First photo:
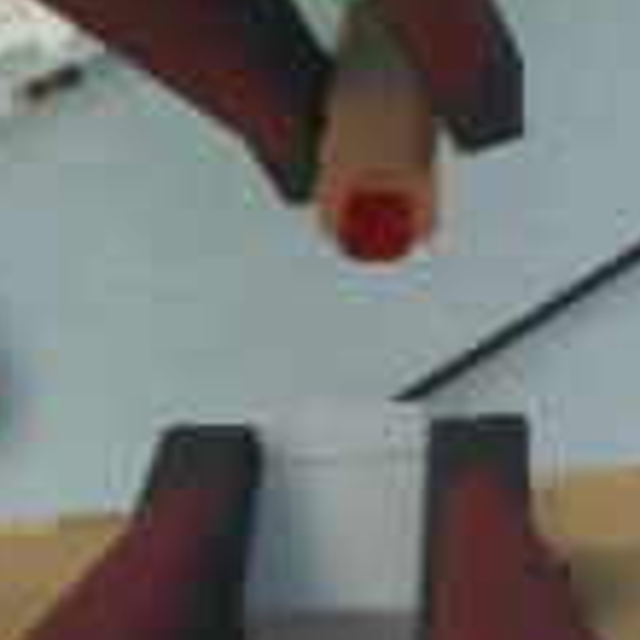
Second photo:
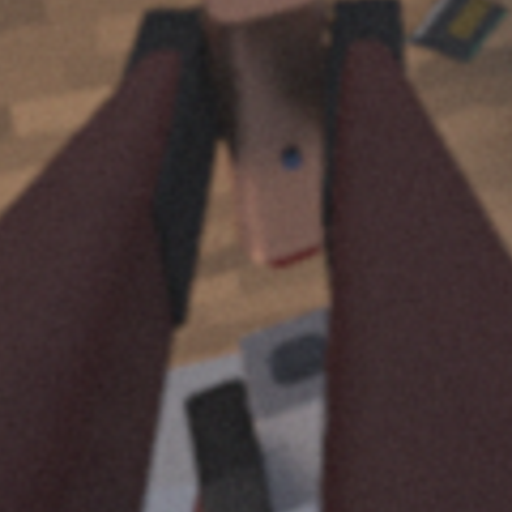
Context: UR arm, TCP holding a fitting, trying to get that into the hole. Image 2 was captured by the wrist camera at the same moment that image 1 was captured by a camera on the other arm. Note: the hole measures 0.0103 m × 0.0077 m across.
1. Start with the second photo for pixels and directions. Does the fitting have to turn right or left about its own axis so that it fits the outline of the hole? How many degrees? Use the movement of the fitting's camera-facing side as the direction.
0°
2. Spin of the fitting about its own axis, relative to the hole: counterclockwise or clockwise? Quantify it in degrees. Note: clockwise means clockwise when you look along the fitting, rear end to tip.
0°
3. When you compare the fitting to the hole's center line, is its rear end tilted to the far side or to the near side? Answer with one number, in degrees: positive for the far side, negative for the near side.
0
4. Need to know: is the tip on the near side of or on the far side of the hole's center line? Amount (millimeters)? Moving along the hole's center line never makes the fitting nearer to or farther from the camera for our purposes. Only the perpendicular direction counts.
3 mm to the near side
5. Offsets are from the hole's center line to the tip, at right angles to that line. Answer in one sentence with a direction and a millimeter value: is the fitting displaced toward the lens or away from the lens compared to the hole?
It is displaced 3 mm toward the lens.
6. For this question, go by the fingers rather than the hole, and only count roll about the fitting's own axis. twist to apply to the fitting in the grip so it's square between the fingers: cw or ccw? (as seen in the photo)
cw
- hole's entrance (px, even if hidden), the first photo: (356, 444)
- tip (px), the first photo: (375, 244)
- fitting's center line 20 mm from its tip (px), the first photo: (383, 139)
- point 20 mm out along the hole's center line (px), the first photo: (367, 308)
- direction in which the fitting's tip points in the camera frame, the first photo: [0.03, 0.64, -0.76]
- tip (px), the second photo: (292, 246)
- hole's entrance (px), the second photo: (299, 358)
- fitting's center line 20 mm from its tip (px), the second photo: (280, 142)
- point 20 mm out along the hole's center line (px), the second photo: (288, 270)
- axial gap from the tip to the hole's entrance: 28 mm
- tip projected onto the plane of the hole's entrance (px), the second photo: (308, 373)
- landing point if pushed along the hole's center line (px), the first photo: (360, 427)
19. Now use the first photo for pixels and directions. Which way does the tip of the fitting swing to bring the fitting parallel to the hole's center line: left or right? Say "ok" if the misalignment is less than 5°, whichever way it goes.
ok
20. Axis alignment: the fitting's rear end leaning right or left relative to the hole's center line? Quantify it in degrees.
0°
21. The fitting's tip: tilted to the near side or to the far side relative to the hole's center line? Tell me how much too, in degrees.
0°
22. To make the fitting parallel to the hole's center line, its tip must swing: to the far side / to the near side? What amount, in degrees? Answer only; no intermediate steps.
0°
